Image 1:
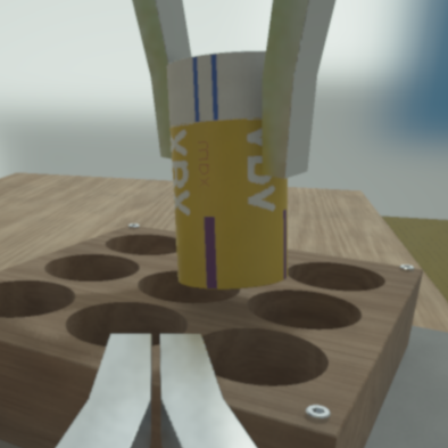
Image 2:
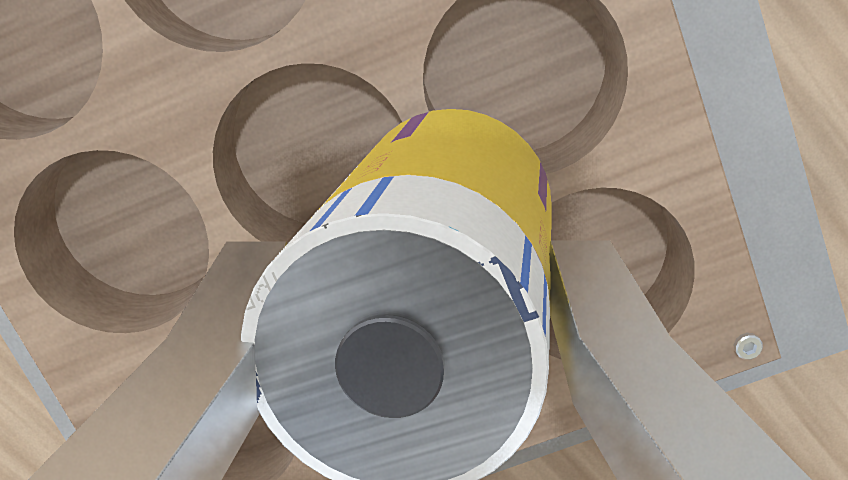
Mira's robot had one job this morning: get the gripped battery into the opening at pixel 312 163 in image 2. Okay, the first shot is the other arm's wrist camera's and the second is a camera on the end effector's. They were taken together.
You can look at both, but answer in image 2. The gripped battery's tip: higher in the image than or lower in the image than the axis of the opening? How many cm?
0.47 cm lower

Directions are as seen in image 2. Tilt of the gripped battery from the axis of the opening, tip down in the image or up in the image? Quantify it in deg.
0 degrees

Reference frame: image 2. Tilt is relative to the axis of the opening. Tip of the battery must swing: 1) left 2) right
1

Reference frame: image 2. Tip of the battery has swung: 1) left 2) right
2

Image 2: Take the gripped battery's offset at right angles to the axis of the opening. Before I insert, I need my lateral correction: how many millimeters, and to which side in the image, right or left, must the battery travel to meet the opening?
24.8 mm, left
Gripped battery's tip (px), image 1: [232, 278]
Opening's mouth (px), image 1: [188, 285]
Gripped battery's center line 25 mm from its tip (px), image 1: [230, 194]
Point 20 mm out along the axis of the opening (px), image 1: [191, 228]
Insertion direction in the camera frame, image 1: [-0.02, 0.92, 0.39]
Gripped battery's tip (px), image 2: [453, 205]
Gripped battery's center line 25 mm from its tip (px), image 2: [434, 253]
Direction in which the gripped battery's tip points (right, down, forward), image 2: [0.14, -0.31, 0.94]
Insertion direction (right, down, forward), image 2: [-0.01, -0.32, 0.95]
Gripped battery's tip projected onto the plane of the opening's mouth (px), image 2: [451, 189]
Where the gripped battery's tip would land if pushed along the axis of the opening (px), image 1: [230, 309]
